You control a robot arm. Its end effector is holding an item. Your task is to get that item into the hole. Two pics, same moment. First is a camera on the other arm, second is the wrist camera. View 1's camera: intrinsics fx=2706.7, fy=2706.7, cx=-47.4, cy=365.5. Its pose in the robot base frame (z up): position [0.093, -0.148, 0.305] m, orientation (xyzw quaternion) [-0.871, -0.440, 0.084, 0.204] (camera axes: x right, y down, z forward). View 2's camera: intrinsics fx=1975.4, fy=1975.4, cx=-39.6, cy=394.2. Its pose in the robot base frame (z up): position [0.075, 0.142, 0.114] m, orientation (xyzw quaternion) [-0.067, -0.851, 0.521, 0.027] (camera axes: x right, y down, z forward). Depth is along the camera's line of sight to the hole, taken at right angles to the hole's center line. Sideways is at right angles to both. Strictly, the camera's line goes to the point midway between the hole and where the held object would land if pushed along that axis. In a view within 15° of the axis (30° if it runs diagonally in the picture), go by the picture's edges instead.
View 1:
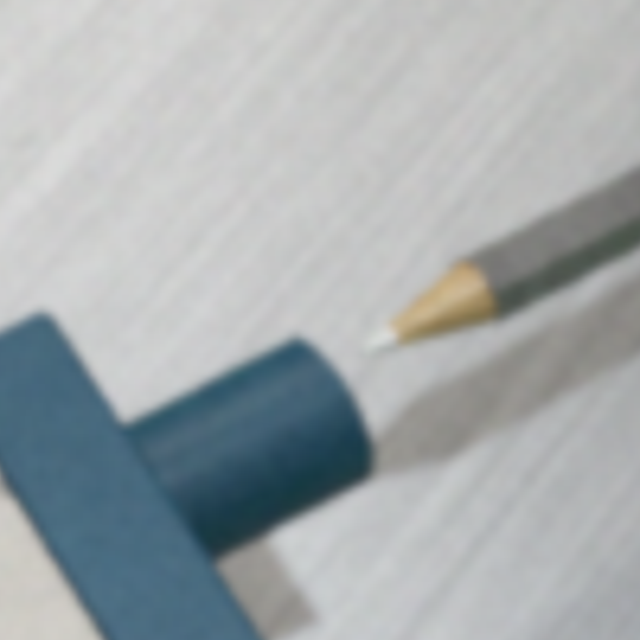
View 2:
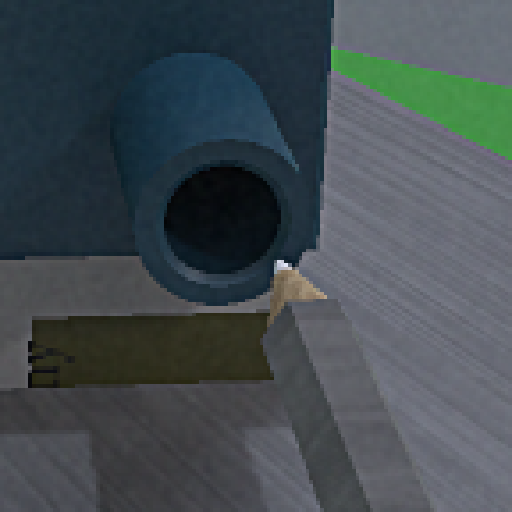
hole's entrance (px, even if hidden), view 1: (328, 410)
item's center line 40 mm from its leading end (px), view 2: (368, 483)
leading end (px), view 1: (361, 352)
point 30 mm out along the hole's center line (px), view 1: (553, 292)
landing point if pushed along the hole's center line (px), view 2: (267, 233)
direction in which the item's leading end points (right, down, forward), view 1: [-0.86, 0.43, -0.28]
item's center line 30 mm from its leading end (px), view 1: (577, 239)
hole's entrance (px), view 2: (223, 224)
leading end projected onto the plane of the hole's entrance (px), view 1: (304, 382)
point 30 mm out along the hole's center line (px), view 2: (270, 356)
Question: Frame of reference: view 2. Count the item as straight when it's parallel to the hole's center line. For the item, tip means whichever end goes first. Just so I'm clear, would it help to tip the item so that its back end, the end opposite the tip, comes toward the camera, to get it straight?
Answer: Yes
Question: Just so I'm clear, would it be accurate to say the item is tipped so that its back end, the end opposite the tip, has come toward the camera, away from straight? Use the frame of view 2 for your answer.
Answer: No
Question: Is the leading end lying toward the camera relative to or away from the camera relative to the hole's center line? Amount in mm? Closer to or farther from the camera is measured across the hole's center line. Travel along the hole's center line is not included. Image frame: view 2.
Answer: away, 2.7 mm
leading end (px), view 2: (279, 263)
